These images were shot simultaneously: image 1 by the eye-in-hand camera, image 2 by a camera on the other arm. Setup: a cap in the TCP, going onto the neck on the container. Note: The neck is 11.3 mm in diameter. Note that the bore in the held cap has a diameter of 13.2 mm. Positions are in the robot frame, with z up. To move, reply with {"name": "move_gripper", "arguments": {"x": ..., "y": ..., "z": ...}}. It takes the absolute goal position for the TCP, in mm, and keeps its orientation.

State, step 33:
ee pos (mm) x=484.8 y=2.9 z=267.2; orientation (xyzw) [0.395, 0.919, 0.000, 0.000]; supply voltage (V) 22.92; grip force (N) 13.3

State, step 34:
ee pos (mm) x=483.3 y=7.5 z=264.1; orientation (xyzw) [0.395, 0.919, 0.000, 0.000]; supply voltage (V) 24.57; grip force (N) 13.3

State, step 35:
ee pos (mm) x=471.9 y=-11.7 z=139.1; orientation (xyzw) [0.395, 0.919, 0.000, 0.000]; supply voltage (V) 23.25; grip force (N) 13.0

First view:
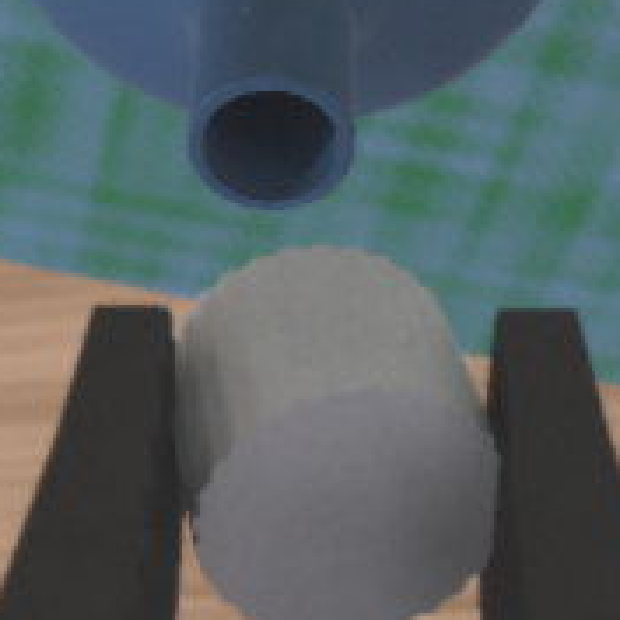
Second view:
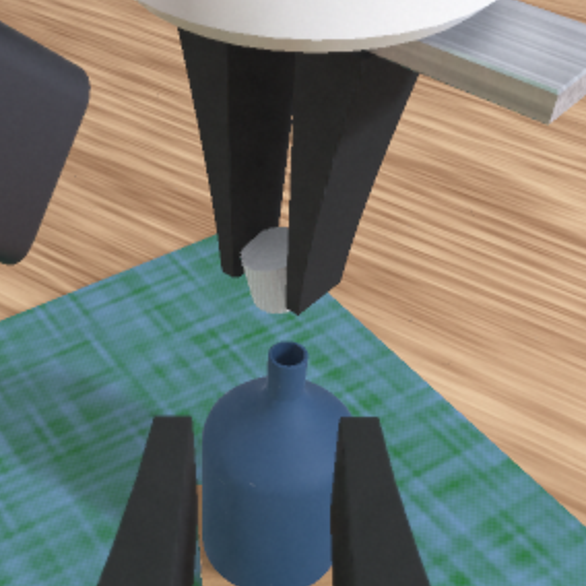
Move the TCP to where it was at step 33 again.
{"name": "move_gripper", "arguments": {"x": 484.8, "y": 2.9, "z": 267.2}}
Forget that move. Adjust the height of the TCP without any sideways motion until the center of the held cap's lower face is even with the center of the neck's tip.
{"name": "move_gripper", "arguments": {"x": 471.9, "y": -11.7, "z": 117.7}}
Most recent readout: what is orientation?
[0.395, 0.919, 0.000, 0.000]
